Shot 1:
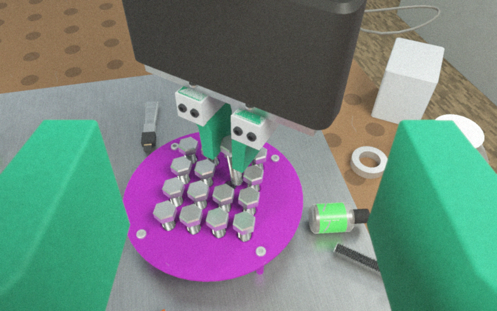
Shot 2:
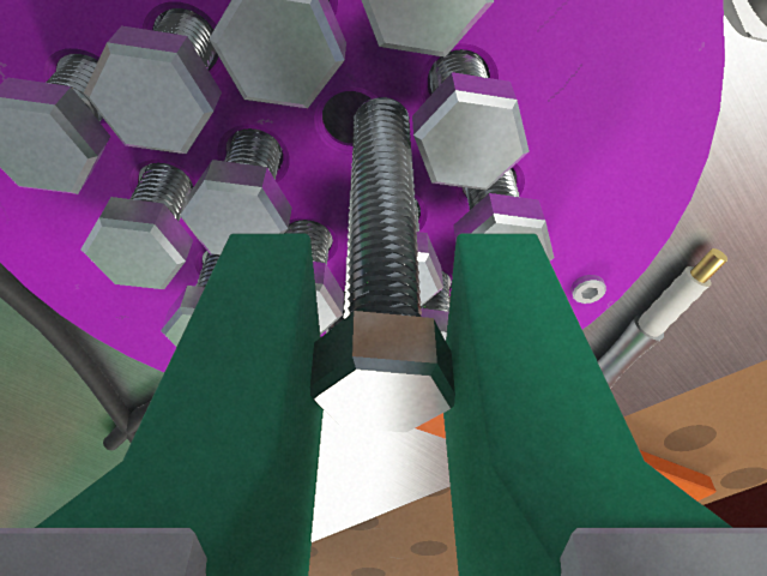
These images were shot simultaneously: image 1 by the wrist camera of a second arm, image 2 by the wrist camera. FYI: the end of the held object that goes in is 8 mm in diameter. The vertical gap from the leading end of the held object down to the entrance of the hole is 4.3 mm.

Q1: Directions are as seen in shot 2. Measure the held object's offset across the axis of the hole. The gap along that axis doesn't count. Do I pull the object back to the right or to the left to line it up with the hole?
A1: left
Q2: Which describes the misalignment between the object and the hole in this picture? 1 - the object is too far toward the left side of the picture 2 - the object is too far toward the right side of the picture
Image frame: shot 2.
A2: 2
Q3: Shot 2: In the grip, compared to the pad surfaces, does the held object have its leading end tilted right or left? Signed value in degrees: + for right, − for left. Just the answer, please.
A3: 0
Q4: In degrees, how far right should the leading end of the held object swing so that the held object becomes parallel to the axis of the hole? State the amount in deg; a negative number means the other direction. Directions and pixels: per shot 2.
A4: 1
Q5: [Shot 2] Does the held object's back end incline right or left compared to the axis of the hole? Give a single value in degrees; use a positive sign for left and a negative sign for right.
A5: -1
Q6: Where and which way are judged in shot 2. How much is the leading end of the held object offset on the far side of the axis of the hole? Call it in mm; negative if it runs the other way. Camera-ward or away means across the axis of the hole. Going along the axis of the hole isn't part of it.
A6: -2.8
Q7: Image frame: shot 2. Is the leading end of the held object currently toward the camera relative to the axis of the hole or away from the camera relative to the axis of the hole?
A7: Toward
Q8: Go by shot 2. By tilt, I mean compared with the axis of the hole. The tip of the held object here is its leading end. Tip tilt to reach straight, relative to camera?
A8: 6° away from the camera.
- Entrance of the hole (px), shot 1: x=229, y=184
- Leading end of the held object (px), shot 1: x=237, y=181
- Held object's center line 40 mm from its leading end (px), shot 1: x=231, y=146
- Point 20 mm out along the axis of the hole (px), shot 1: x=228, y=166
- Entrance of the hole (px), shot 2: x=351, y=122
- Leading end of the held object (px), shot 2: x=381, y=120
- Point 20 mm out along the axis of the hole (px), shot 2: x=345, y=201
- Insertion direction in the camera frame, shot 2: [0.00, -0.70, 0.72]
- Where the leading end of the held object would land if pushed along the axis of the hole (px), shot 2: x=381, y=106
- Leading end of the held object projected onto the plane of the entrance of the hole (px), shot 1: x=237, y=184
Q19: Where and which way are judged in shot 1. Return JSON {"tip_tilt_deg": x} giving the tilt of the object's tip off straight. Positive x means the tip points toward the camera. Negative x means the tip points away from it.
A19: {"tip_tilt_deg": -5}
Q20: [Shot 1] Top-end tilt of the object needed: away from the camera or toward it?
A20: The top end needs tilting 5° away from the camera.
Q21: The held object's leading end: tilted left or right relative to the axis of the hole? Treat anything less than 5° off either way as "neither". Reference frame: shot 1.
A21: neither
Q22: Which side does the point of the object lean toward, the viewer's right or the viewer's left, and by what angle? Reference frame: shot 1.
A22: The viewer's right, 3°
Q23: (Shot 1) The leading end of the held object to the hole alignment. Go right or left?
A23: Left
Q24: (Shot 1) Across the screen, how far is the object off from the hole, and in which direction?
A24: 5.1 mm to the right
